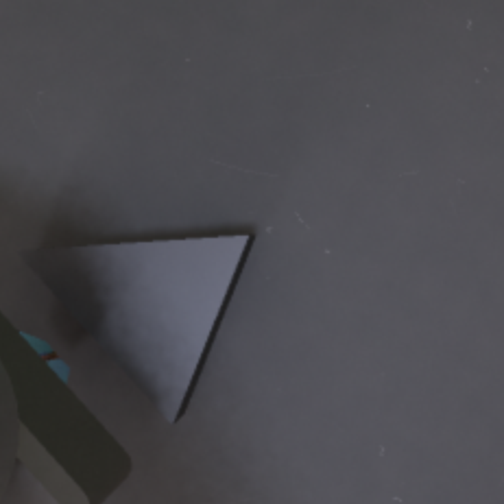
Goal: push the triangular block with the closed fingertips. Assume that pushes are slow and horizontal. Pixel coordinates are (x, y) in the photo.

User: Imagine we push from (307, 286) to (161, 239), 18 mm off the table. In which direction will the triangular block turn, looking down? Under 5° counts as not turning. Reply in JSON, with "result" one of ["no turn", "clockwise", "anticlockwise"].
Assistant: {"result": "anticlockwise"}
